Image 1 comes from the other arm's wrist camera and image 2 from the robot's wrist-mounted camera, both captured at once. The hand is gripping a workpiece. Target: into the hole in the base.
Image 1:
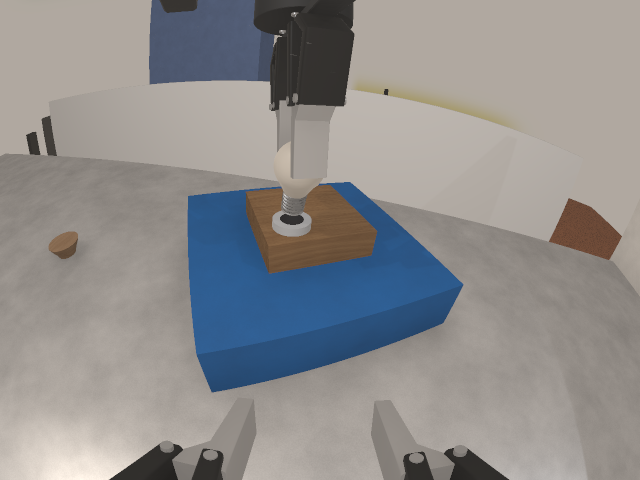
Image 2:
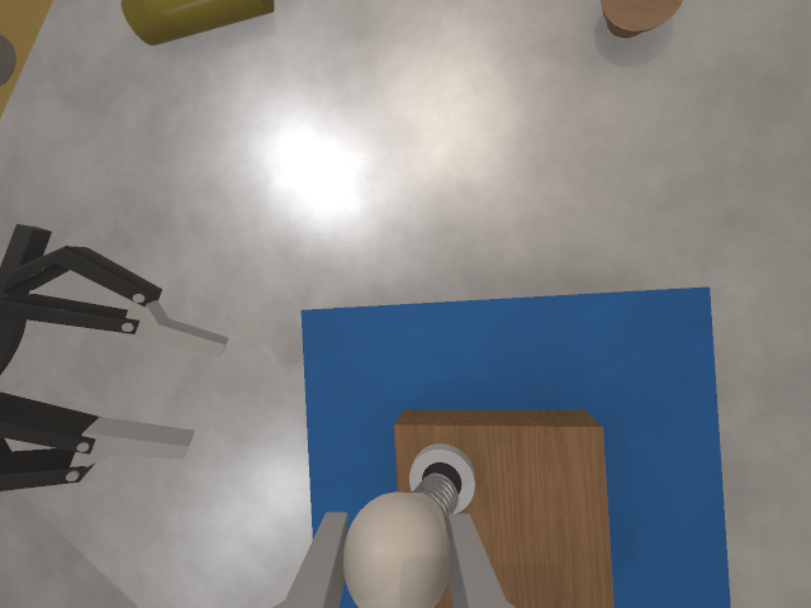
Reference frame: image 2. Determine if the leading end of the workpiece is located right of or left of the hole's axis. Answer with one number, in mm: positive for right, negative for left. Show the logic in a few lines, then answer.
Leading end at [439, 492], hole at [441, 482]
Gap along the axis ≈ 8.6 mm
Pushed straight in, it lands at [441, 481]
Its miss has a component of 0.2 px left
Scale that way ≈ 2.33 px/mm
Offset = 0.2 / 2.33 = 0.1 mm
So: -0.1
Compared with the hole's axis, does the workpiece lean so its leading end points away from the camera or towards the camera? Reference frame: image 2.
Towards
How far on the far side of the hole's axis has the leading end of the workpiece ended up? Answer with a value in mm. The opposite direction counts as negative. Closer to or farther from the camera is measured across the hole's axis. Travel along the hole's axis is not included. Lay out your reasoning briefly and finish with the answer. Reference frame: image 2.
Image 2: leading end at [439, 492], hole at [441, 482]
Image 1: leading end at [292, 208], hole at [291, 218]
Let g be the gap along the axis, d the offset away from image 2's camera, and s the offset to the right in image 2
s ≈ -0.1 mm
In image 2 it looks 3.9 mm out along the axis: 0.47 g + 0.88 d = 3.9
In image 1 it looks 7.4 mm out along the axis: 0.87 g + 0.06 d + 0.49 s = 7.4
Solving: g = 8.6 mm, d = -0.1 mm
So: -0.1
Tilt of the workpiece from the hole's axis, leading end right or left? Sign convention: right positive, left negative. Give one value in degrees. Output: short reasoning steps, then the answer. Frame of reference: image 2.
Leading end at [439, 492]
50 mm back along its center line: [375, 583]
If it were straight, that would be at [423, 596]
The difference has a component of 50.8 px left
At about 3.73 px/mm, that's 50.8 / 3.73 = 13.6 mm
Its tail end leans asin(13.6 / 50) = 16° that way, so its leading end points right
So: 16
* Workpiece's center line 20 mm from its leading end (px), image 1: [296, 186]
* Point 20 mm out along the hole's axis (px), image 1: [293, 193]
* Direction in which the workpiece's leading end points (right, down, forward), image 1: [-0.19, 0.65, 0.74]
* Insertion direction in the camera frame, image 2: [0.19, 0.00, 0.98]
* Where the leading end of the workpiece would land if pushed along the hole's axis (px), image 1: [291, 218]
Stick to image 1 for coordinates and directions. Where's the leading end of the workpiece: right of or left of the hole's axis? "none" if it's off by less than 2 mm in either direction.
none
